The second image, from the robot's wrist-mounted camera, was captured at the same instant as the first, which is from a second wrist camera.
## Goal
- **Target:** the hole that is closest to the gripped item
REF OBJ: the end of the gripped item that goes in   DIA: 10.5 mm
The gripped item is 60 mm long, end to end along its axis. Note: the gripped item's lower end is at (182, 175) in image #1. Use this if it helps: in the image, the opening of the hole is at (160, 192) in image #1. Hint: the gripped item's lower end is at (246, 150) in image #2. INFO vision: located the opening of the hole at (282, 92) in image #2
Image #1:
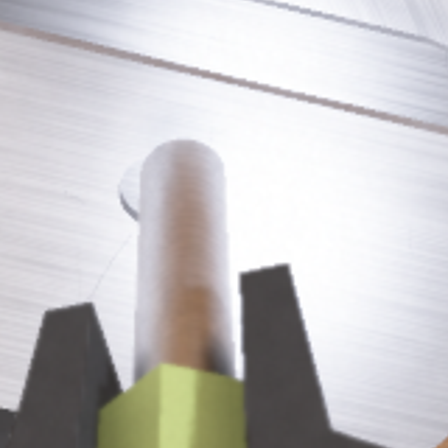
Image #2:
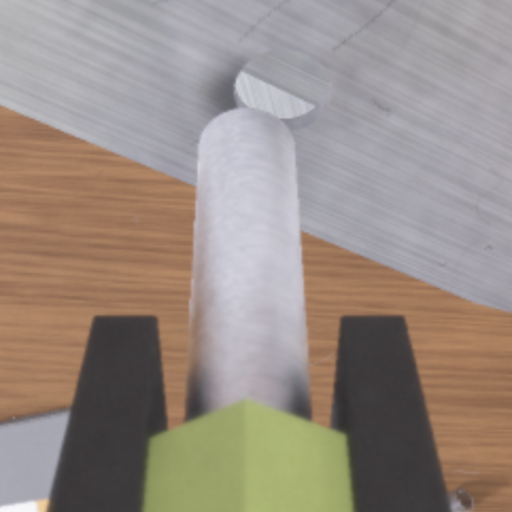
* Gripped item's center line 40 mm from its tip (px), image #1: (184, 390)
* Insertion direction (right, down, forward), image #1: [0.07, -0.61, 0.79]
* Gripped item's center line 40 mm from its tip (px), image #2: (248, 420)
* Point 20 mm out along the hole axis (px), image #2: (287, 211)
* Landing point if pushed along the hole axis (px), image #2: (246, 123)
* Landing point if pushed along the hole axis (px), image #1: (183, 157)
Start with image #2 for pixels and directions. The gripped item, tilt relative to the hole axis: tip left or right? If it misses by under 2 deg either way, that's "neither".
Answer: neither
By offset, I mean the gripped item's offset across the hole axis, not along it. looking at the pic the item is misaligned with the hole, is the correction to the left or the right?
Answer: to the right
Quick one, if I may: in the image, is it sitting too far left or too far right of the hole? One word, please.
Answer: left
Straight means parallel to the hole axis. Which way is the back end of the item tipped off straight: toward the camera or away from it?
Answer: The back end is tipped toward the camera.
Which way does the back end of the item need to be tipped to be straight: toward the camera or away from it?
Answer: The back end needs to be tipped away from the camera.
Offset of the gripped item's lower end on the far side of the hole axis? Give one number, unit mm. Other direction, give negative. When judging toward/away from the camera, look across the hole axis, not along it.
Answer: 4.0
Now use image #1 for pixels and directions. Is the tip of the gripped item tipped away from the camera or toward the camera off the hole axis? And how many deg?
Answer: Toward, 4 deg
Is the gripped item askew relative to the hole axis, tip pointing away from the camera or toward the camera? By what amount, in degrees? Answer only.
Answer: Toward, 4 deg
